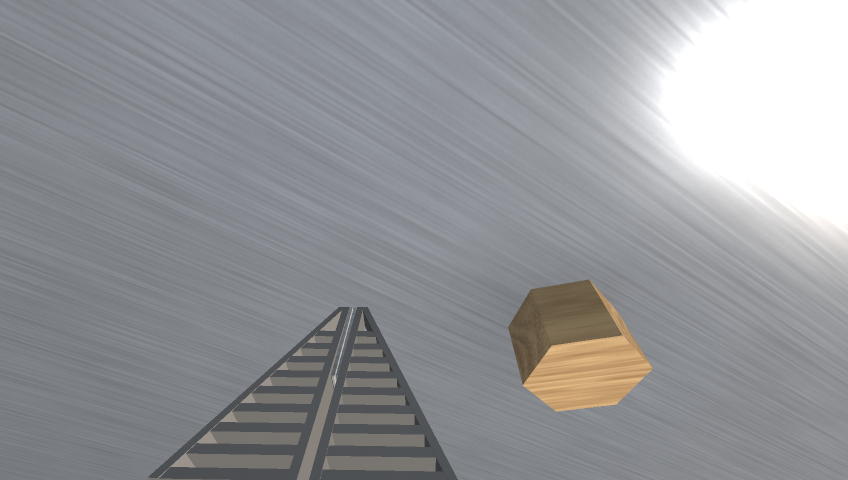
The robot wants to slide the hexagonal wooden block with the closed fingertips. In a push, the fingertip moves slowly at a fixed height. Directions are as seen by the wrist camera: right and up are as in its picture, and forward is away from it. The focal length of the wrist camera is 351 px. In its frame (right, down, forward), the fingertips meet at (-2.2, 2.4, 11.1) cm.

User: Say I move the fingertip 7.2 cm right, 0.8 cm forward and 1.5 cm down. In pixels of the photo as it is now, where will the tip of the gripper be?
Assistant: (570, 352)

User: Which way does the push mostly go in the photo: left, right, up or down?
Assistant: right

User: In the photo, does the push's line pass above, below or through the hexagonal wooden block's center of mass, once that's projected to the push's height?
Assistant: Above it

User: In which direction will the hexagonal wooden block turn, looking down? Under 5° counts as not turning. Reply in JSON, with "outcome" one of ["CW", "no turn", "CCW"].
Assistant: {"outcome": "CW"}
